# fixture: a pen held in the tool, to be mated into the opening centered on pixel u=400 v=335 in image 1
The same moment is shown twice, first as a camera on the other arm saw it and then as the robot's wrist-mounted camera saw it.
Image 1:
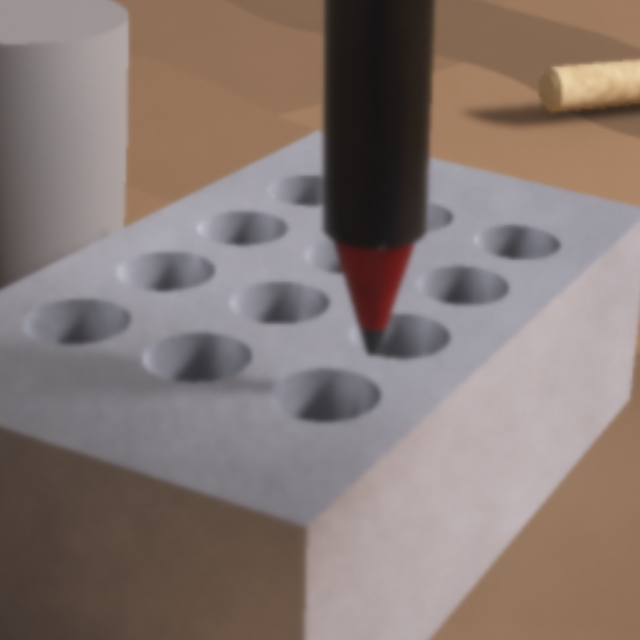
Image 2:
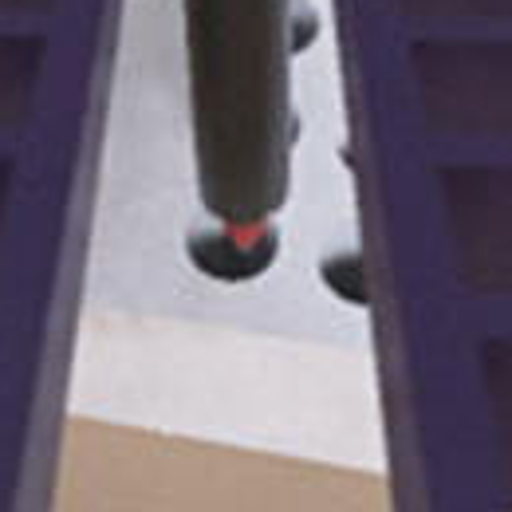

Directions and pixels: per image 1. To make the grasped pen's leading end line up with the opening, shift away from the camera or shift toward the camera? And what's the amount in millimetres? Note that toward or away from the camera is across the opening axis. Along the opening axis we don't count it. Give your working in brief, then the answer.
Image 1: bottom at (371, 353), opening at (400, 335)
Image 2: bottom at (245, 250), opening at (365, 261)
Let g be the gap along the axis, d the offset away from image 1's camera, and s the offset to the right in image 1
s ≈ -2.9 mm
In image 1 it looks -1.9 mm out along the axis: 0.89 g + 0.46 d = -1.9
In image 2 it looks -13.2 mm across the axis (right is positive): 0.89 d + 0.45 s = -13.2
Solving: g = 4.8 mm, d = -13.4 mm
Answer: Away, 13.4 mm
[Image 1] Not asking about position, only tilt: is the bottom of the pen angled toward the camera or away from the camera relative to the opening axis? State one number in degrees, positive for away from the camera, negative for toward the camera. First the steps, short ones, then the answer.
If it were straight, the pen would be seen about 62° from end-on
It's seen about 61° from end-on
Its top leans 62 - 61 = 1° toward the camera, so its bottom points away from the camera
Answer: 1
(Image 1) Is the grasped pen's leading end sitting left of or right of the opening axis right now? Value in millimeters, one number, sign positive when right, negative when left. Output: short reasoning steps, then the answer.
Bottom at (371, 353), opening at (400, 335)
Gap along the axis ≈ 4.7 mm
Pushed straight in, it lands at (370, 394)
Its miss has a component of 27.5 px left
Scale that way ≈ 9.6 px/mm
Offset = 27.5 / 9.6 = 2.9 mm
Answer: -2.9
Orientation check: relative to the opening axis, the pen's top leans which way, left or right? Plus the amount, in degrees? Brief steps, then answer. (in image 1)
Bottom at (371, 353)
30 mm back along its center line: (378, 67)
If it were straight, that would be at (382, 65)
The difference has a component of 4.1 px left
At about 11.01 px/mm, that's 4.1 / 11.01 = 0.4 mm
Its top leans asin(0.4 / 30) = 1° that way, so its bottom points right
Answer: Left, 1 deg
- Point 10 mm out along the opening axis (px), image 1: (404, 252)
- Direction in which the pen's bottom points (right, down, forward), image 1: [-0.09, 0.91, 0.41]
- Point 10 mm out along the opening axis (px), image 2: (370, 214)
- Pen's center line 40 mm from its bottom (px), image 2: (238, 31)
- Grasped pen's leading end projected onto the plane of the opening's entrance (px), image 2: (245, 271)
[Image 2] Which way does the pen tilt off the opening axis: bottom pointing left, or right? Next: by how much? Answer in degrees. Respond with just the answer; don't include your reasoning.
Right, 1 deg
